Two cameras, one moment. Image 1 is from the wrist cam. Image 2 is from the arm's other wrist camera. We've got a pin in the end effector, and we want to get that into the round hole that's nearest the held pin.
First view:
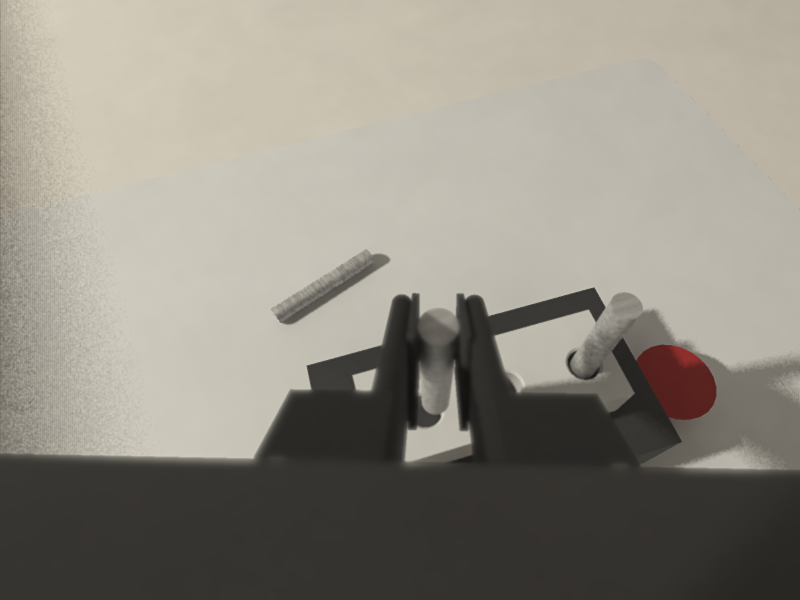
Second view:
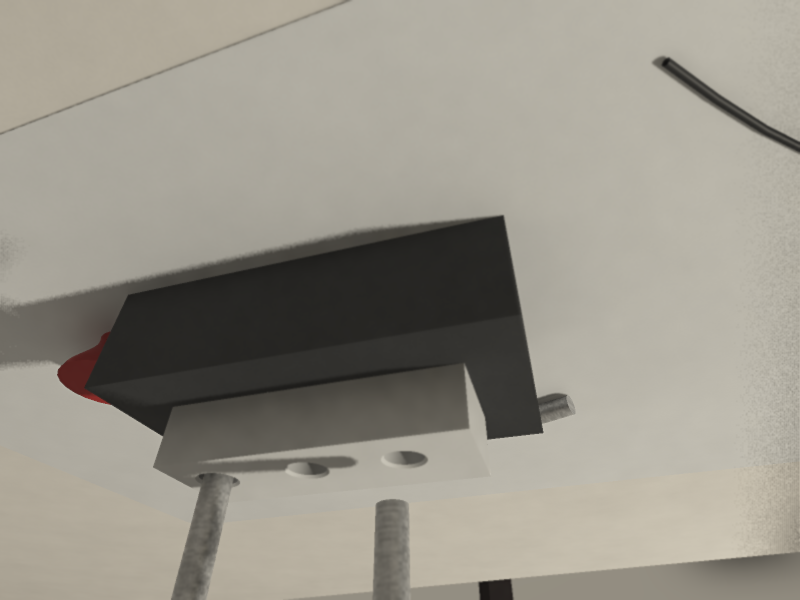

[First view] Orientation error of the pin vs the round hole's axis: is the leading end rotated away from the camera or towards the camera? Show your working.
If it were straight, the pin would be seen about 19° from end-on
It's seen about 16° from end-on
Its rear end leans 19 - 16 = 3° towards the camera, so its leading end points away from the camera
So: away
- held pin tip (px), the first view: [435, 400]
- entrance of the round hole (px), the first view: [425, 410]
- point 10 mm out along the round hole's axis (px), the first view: [425, 400]
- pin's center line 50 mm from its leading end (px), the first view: [437, 340]
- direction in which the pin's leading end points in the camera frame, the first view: [0.03, 0.46, 0.89]
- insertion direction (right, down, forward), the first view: [0.02, 0.50, 0.86]
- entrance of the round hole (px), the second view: [404, 460]
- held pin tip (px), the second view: [392, 505]
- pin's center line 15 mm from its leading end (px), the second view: [391, 569]
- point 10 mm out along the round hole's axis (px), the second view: [404, 497]
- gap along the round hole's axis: 12.4 mm
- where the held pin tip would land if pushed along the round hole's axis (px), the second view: [393, 458]
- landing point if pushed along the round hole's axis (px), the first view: [434, 412]
